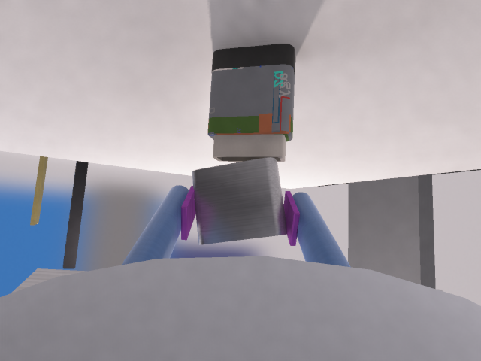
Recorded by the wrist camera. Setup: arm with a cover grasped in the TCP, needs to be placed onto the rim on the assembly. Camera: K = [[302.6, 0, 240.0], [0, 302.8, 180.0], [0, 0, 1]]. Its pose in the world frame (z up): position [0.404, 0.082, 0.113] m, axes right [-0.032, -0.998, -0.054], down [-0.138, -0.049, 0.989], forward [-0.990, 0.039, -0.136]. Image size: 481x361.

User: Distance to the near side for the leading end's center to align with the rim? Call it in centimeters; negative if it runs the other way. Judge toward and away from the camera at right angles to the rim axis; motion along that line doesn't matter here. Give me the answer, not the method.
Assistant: 0.05
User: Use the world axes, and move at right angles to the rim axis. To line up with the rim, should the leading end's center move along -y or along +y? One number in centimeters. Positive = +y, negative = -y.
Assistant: -0.61
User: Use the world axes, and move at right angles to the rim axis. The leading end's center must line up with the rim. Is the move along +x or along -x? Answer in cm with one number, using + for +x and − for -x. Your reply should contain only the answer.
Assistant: 0.03
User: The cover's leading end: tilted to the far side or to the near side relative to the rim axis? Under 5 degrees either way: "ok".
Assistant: ok
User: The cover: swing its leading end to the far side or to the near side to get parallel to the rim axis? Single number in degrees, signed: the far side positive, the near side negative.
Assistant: -2
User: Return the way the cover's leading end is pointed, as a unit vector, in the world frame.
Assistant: [-0.04, 0.18, -0.98]
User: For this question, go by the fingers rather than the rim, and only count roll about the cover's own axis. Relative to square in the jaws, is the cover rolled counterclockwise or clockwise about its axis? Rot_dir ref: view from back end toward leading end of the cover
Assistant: Counterclockwise
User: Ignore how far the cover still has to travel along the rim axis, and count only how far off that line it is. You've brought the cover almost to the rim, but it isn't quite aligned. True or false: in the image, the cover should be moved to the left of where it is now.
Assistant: False
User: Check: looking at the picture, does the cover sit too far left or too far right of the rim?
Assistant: Too far left
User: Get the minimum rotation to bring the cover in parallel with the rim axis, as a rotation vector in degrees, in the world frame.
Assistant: [-10, -2, 0]
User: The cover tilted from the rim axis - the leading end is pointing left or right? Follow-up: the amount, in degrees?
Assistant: Left, 10 degrees
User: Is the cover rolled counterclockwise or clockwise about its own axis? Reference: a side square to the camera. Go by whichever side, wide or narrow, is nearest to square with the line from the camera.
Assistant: Counterclockwise
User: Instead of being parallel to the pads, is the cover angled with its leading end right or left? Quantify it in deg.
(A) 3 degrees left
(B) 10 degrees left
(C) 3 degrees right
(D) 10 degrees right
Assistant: B
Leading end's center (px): (234, 167)
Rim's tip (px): (248, 159)
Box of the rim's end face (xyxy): [211, 156, 285, 161]
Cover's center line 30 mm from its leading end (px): (243, 235)
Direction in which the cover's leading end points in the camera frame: [-0.12, -0.98, 0.18]
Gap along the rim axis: 0.37 cm
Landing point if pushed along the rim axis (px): (235, 158)
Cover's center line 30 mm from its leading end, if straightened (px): (230, 235)
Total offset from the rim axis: 0.61 cm
